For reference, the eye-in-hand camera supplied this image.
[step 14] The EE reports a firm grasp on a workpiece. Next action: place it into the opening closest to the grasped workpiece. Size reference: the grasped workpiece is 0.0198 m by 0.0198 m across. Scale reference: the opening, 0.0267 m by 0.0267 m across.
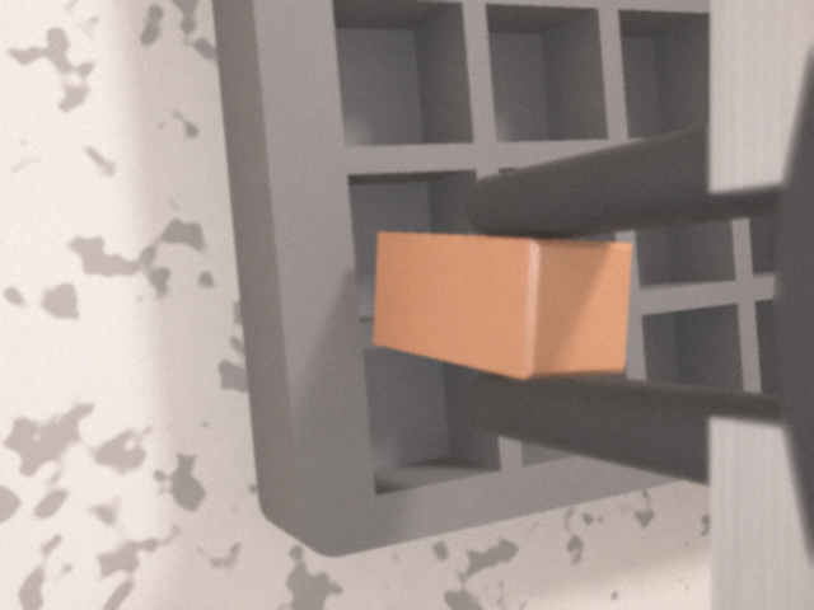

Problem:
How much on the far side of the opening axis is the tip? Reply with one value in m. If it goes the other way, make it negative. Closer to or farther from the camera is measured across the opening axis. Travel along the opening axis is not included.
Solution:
-0.002
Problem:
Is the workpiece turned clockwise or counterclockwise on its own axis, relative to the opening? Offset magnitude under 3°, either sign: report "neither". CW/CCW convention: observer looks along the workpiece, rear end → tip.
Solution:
Clockwise
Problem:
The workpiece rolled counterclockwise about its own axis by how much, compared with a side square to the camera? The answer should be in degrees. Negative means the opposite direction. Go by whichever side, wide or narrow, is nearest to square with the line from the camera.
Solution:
6
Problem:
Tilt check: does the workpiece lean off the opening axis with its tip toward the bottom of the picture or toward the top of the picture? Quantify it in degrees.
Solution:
6° up
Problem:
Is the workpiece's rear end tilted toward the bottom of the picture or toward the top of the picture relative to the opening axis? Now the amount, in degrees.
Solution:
6° down
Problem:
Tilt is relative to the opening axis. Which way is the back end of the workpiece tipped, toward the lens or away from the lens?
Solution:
Away from the lens
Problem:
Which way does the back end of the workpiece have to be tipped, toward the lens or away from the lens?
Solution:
Toward the lens
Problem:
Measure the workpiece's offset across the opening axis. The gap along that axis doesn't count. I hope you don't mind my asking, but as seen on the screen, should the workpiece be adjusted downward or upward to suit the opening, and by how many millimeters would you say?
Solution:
Upward, 8 mm
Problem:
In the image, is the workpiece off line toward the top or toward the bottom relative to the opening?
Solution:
Toward the bottom
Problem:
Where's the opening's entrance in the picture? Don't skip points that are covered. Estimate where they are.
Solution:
x=419, y=243
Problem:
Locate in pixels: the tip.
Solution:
x=419, y=287
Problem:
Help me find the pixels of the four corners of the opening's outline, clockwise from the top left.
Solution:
x=347, y=174, x=476, y=169, x=487, y=308, x=360, y=322
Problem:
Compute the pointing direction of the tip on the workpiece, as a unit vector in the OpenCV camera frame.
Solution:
[-0.54, -0.09, 0.84]
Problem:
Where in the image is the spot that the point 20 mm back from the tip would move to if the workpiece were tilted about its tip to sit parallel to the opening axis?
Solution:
x=473, y=286
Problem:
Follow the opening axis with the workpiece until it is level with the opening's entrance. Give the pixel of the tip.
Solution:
x=412, y=288
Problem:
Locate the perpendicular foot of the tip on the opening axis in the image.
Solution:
x=426, y=242
